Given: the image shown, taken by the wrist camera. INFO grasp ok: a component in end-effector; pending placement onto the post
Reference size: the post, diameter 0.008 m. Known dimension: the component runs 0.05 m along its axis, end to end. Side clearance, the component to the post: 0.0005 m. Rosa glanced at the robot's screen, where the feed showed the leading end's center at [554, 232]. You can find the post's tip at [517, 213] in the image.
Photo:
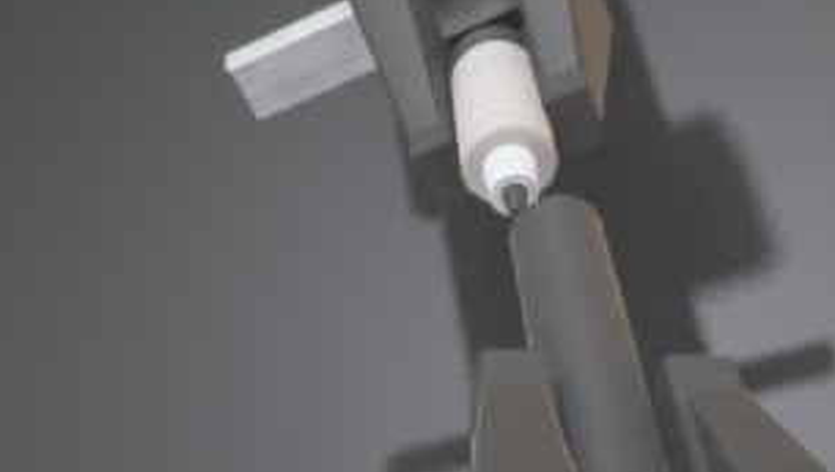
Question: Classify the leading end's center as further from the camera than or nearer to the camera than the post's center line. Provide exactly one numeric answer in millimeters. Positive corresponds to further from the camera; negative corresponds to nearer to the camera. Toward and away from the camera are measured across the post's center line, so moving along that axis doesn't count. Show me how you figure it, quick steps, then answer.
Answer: Leading end at [554, 232], post at [517, 213]
Gap along the axis ≈ 20.4 mm
Pushed straight on, it lands at [537, 151]
Its miss has a component of 56.7 px nearer to the camera
Scale that way ≈ 5.96 px/mm
Offset = 56.7 / 5.96 = 9.5 mm
=> -9.5
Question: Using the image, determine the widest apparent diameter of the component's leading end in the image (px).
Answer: 92
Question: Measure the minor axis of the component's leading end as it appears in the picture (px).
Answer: 73
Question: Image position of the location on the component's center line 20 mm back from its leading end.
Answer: [576, 328]
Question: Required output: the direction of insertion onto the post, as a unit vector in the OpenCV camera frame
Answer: [0.07, -0.66, 0.75]
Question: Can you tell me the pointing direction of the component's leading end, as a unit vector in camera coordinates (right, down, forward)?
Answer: [0.07, -0.66, 0.75]
